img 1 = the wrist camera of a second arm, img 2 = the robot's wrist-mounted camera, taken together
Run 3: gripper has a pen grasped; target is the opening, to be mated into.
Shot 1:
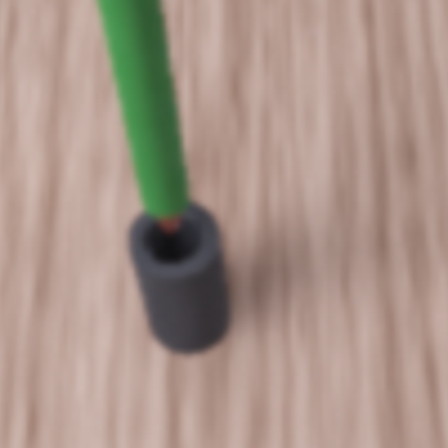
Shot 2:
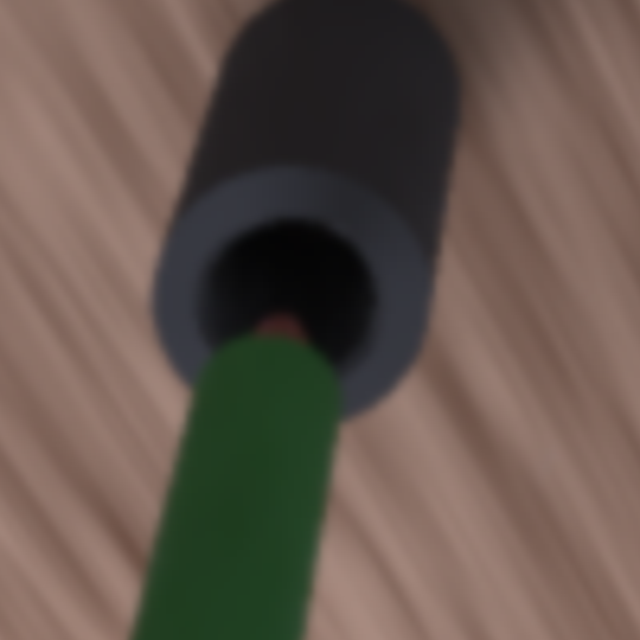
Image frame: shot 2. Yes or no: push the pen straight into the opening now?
Yes. It's lined up and straight, so slide it straight in.
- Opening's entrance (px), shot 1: x=173, y=237
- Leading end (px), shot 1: x=172, y=233
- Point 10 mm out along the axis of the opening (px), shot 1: x=167, y=206
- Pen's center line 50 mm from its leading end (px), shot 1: x=137, y=44
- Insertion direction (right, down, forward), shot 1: [0.03, 0.42, 0.91]
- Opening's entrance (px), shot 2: x=289, y=304
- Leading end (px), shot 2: x=285, y=315
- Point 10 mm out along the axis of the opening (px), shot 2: x=272, y=379
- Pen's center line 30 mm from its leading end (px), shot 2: x=233, y=565
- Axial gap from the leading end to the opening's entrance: 1.5 mm
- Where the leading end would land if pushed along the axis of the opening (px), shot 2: x=288, y=304
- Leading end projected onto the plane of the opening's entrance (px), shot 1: x=173, y=237
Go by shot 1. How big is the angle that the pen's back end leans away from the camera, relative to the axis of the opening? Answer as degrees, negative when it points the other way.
0
